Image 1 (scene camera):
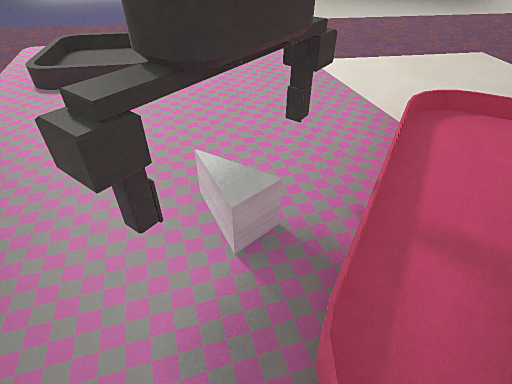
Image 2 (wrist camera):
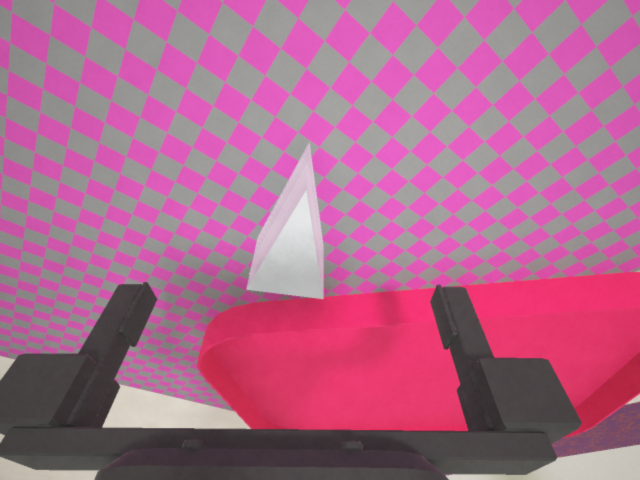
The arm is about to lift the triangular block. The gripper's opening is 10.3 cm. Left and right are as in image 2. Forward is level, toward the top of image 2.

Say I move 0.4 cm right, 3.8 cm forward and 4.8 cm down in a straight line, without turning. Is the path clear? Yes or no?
No
